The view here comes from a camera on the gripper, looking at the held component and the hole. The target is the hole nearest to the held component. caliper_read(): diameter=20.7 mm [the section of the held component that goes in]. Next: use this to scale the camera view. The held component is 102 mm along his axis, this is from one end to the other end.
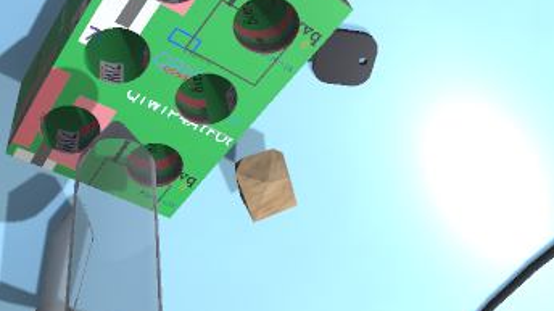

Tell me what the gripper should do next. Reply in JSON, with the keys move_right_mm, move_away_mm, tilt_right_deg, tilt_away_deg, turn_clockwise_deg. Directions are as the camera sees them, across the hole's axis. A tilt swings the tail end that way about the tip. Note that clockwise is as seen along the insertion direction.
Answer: {"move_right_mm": -0.2, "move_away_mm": 0.3, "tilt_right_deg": 0, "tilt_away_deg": 0, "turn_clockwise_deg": 0}
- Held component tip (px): (116, 128)
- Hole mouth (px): (117, 56)
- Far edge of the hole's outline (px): (116, 83)
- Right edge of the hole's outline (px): (150, 57)
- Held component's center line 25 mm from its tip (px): (115, 185)
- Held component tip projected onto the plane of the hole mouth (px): (117, 55)
